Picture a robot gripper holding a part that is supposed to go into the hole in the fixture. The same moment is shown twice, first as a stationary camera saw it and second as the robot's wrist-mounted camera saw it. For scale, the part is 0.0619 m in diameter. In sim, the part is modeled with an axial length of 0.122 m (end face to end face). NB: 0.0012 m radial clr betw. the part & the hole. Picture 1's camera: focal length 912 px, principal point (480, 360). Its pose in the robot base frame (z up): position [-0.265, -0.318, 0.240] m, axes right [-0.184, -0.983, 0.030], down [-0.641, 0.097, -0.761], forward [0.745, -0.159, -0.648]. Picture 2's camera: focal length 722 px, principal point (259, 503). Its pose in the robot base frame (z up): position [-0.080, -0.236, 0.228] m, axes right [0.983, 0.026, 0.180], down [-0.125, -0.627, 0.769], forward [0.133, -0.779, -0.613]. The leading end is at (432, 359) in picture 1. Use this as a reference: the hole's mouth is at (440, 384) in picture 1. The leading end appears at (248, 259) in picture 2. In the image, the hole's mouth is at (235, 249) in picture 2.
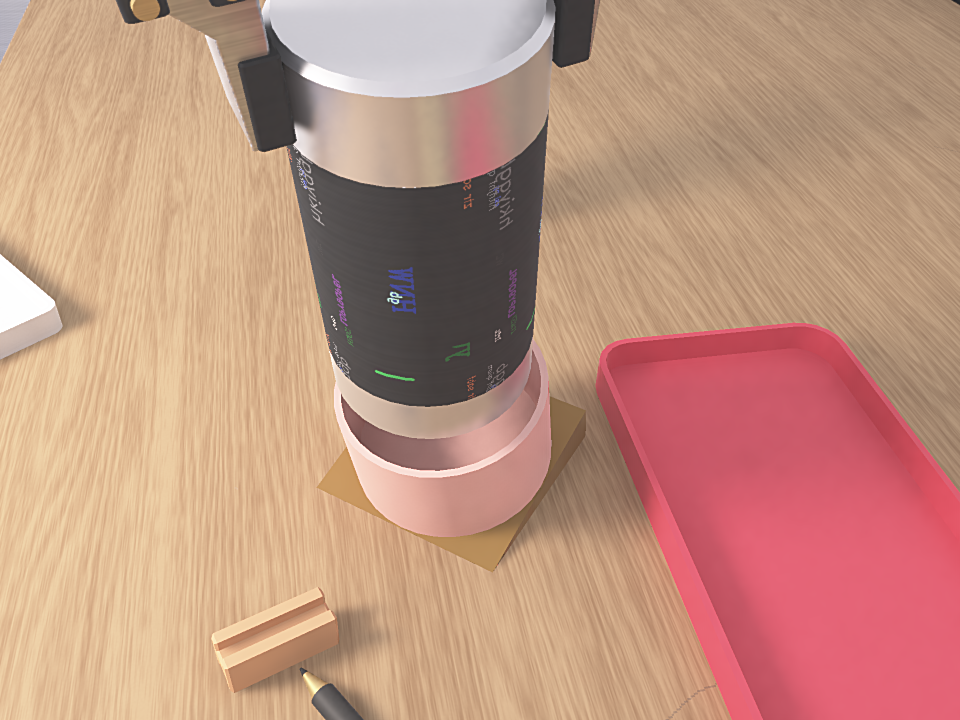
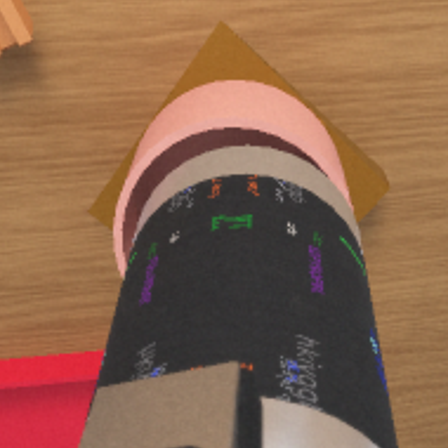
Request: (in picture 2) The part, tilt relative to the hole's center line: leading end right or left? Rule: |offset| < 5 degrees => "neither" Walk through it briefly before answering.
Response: Leading end at (248, 259)
30 mm back along its center line: (245, 320)
If it were straight, that would be at (247, 311)
The difference has a component of 1.1 px left
At about 4.06 px/mm, that's 1.1 / 4.06 = 0.3 mm
Its back end leans asin(0.3 / 30) = 1° that way, so its leading end points right
Final answer: neither
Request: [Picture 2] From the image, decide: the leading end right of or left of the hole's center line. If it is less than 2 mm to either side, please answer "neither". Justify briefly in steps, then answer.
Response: Leading end at (248, 259), hole at (235, 249)
Gap along the axis ≈ 8.3 mm
Pushed straight in, it lands at (248, 247)
Its miss has a component of 12.7 px right
Scale that way ≈ 3.51 px/mm
Offset = 12.7 / 3.51 = 3.6 mm
Final answer: right
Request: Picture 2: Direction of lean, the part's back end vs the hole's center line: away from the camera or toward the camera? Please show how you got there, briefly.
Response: If it were straight, the part would be seen about 24° from end-on
It's seen about 29° from end-on
Its back end leans 29 - 24 = 5° away from the camera, so its leading end points toward the camera
Final answer: away
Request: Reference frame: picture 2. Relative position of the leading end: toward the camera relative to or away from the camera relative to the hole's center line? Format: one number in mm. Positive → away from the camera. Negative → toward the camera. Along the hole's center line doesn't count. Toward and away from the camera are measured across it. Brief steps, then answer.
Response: Picture 2: leading end at (248, 259), hole at (235, 249)
Picture 1: leading end at (432, 359), hole at (440, 384)
Let g be the gap along the axis, d the offset away from picture 2's camera, and s the offset to the right in picture 2
s ≈ 3.6 mm
In picture 2 it looks 2.3 mm out along the axis: 0.4 g + 0.92 d - 0.02 s = 2.3
In picture 1 it looks 7.9 mm out along the axis: 0.6 g - 0.02 d + 0.8 s = 7.9
Solving: g = 8.3 mm, d = -1.0 mm
Final answer: -1.0
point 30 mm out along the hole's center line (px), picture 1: (428, 323)
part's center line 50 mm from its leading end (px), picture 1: (425, 246)
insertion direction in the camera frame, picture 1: [0.08, 0.61, 0.79]
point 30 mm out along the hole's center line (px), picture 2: (233, 299)
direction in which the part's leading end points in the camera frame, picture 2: [0.01, -0.74, 0.68]
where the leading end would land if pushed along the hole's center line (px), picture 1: (436, 375)
